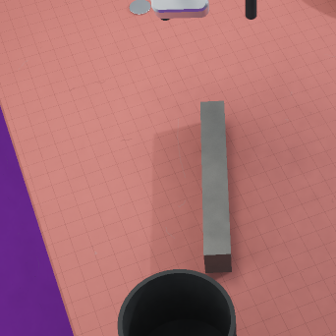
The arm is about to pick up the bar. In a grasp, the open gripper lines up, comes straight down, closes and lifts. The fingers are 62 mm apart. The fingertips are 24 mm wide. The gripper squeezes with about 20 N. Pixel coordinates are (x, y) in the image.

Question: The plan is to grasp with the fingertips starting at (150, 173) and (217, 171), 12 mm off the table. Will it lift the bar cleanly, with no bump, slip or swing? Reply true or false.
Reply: false
